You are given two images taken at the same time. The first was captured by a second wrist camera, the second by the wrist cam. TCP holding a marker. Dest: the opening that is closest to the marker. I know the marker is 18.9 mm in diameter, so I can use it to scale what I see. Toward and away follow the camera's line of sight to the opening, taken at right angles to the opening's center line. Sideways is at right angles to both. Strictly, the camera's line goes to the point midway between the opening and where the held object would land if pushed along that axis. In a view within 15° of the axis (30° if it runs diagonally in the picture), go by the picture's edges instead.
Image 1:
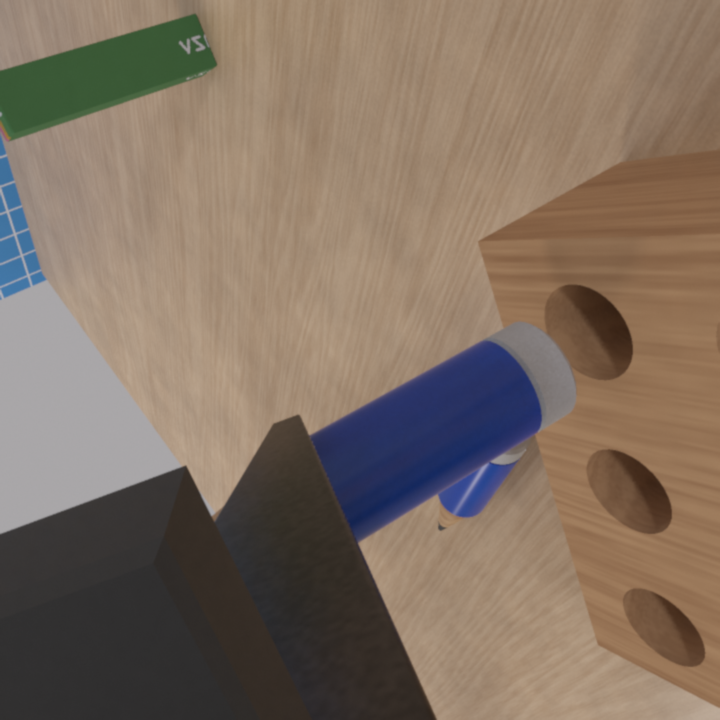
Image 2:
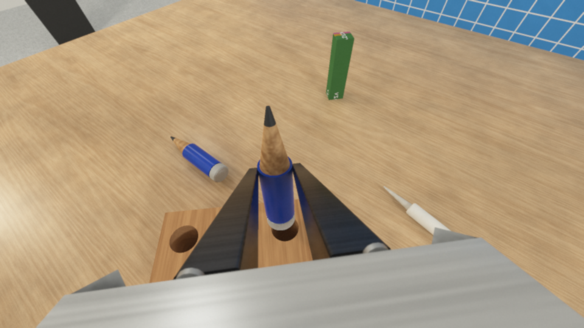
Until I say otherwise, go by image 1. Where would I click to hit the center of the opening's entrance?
(586, 333)
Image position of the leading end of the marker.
(542, 366)
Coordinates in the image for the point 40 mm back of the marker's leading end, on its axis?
(355, 475)
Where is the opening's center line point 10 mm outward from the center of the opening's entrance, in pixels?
(550, 358)
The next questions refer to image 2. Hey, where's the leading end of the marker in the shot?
(281, 218)
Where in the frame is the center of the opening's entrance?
(284, 227)
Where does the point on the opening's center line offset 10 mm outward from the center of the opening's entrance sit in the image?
(284, 221)
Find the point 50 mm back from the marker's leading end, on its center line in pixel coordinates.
(274, 166)
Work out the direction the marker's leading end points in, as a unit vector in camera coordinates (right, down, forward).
[0.04, 0.72, 0.69]
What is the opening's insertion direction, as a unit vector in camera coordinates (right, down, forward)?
[0.01, 0.61, 0.80]
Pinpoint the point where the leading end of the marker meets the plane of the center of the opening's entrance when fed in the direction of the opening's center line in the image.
(281, 224)
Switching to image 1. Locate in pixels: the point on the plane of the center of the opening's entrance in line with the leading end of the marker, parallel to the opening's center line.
(577, 342)
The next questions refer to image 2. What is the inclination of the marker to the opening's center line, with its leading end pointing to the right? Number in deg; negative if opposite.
1
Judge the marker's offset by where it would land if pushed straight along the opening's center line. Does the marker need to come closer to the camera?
Yes.
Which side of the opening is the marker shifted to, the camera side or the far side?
The far side, 3 mm.
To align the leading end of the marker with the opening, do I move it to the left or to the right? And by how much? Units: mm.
right, 2 mm
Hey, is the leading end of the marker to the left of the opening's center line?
yes
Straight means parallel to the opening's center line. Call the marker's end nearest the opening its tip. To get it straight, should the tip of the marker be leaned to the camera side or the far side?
Lean it 9° to the far side.
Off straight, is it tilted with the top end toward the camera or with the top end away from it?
Top away
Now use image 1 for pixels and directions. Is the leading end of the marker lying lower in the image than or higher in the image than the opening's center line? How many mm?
0 mm
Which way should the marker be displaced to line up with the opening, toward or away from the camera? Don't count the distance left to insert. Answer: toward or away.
toward
